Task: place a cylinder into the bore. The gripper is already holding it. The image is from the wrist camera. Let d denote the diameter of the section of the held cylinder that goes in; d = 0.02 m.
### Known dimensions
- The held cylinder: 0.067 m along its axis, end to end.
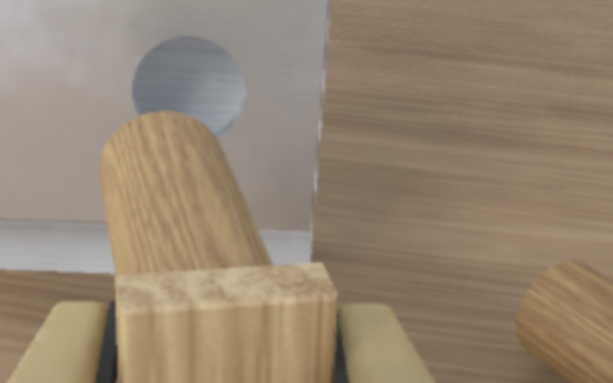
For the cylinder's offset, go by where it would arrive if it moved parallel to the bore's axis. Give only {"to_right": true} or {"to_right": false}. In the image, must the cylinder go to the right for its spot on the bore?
{"to_right": true}
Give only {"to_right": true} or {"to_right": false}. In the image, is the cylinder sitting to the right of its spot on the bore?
{"to_right": false}
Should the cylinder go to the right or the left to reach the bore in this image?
The right
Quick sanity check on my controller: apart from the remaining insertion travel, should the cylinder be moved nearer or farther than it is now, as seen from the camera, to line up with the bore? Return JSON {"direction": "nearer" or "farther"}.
{"direction": "nearer"}
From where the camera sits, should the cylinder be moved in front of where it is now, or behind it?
in front
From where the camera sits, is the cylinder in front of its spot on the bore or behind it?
behind
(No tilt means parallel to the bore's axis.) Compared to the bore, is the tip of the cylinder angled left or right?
Left.
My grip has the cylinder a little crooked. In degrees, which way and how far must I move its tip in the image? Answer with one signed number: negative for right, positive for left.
-8.9°
